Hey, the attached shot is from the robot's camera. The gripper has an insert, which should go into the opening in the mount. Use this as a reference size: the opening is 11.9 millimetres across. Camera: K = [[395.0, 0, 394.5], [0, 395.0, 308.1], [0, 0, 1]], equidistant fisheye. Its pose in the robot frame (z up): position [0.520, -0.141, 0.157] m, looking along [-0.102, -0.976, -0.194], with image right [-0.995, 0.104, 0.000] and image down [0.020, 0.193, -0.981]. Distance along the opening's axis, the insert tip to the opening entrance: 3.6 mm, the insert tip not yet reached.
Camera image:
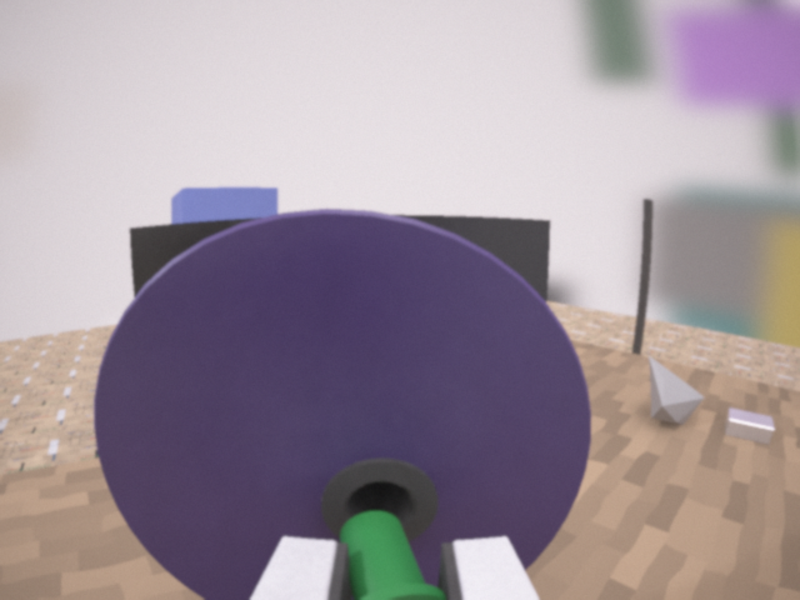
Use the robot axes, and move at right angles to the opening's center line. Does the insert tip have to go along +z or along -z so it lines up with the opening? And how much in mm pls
+z, 3 mm

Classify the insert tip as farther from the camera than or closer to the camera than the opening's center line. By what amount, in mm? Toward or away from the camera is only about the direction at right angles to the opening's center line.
farther, 3 mm

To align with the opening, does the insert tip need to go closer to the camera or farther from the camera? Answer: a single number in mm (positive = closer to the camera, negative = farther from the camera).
3

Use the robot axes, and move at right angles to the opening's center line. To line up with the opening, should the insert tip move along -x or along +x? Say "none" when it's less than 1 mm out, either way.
-x

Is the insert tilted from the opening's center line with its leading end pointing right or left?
left

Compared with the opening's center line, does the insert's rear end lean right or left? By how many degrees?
right, 8 degrees

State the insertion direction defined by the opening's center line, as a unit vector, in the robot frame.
[0.00, -1.00, 0.00]

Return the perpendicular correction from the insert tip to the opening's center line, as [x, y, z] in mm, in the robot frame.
[-2.0, 0.0, 2.8]

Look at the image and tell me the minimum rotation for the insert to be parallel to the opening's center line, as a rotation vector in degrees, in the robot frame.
[0, 0, -8]
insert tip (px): (371, 533)
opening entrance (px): (380, 509)
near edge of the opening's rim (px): (378, 484)
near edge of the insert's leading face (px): (368, 511)
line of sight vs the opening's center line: 40 degrees
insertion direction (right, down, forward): [-0.10, -0.19, 0.98]
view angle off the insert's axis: 45 degrees
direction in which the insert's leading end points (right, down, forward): [-0.24, -0.19, 0.95]
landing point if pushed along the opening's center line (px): (370, 521)
